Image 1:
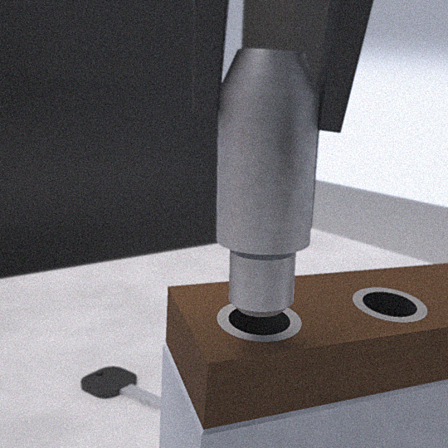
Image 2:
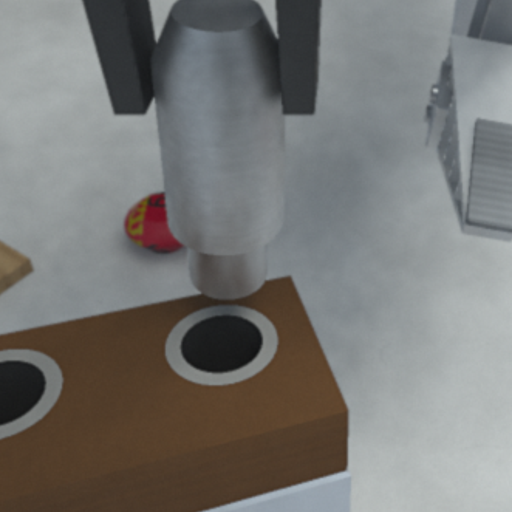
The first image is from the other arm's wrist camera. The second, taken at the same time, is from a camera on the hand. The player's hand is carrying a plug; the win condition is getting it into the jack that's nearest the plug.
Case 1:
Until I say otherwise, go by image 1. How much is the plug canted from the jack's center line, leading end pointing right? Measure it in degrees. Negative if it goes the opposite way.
3

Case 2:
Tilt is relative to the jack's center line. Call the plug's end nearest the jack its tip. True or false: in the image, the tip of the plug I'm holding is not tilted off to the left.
True

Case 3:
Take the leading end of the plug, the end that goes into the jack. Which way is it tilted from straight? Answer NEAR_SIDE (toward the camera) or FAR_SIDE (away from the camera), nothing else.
NEAR_SIDE

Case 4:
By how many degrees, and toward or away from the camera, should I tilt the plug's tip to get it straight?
4 degrees, away from the camera.

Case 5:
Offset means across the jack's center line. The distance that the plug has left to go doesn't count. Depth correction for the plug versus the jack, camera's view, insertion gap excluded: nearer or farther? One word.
farther

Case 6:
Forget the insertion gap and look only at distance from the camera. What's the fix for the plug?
Move it away from the camera.
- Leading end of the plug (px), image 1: [260, 307]
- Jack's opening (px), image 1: [259, 319]
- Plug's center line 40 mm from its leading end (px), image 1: [269, 100]
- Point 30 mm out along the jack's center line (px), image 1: [273, 186]
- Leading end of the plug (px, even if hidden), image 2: [229, 279]
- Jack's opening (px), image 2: [222, 343]
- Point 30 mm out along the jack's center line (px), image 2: [204, 193]
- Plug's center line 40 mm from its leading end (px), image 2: [219, 69]
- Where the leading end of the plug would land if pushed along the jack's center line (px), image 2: [232, 310]
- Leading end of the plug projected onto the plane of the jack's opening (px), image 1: [257, 338]

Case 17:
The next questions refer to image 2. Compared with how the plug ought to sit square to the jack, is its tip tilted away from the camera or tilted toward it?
Away from the camera

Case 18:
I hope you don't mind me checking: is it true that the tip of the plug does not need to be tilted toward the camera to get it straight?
No
